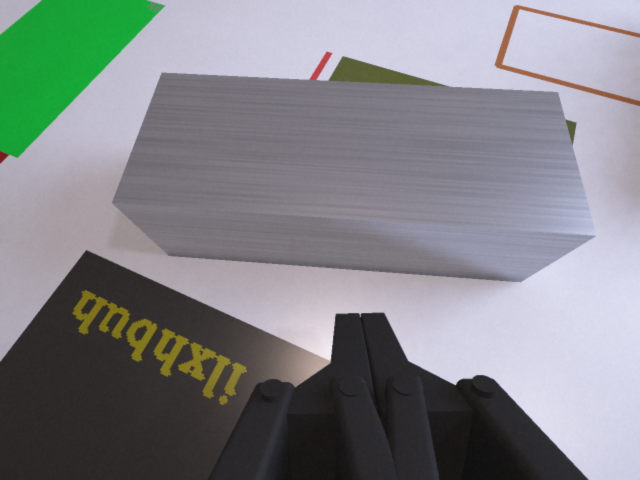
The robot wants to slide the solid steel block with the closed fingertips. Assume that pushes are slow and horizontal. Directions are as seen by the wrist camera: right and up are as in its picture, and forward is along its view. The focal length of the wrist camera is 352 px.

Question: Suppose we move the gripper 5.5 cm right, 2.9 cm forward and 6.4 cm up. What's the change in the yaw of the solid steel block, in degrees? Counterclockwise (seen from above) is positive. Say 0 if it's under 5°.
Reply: 31

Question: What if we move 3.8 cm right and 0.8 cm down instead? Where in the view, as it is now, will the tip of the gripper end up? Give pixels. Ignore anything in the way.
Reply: [493, 375]

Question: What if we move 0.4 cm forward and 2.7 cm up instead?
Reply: [358, 252]

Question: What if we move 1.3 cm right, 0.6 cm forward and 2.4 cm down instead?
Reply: [401, 423]
